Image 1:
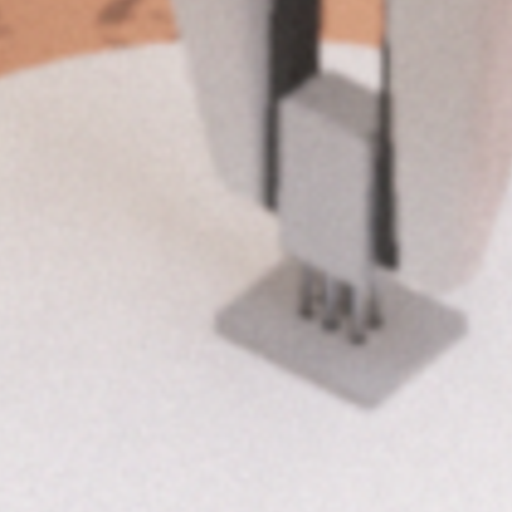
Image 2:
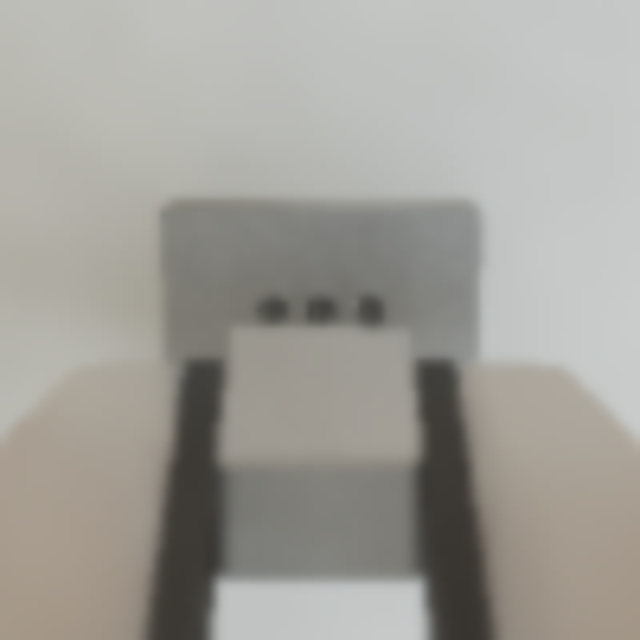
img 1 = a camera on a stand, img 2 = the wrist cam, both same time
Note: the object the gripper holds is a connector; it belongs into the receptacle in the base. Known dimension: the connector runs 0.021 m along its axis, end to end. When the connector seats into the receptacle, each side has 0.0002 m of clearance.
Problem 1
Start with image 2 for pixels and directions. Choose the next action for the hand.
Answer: It's lined up and straight, so slide it straight in.

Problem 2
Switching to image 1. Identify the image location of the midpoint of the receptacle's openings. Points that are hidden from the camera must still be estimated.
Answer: [340, 317]

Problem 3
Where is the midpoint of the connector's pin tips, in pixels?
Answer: [340, 315]

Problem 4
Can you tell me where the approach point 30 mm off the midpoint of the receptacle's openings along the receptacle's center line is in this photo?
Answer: [352, 10]

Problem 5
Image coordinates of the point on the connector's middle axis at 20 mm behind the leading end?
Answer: [347, 113]

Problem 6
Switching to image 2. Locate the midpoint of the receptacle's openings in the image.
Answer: [321, 333]

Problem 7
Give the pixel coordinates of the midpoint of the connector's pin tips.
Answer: [320, 333]

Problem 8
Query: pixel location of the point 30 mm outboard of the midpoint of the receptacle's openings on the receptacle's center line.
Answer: [321, 627]

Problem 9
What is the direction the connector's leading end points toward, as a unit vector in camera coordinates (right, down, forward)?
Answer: [0.00, -0.35, 0.94]

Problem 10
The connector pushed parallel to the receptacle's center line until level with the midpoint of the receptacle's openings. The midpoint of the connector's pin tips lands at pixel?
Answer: [320, 332]

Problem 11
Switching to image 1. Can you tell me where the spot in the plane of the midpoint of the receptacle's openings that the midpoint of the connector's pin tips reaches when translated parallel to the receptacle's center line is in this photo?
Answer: [340, 317]
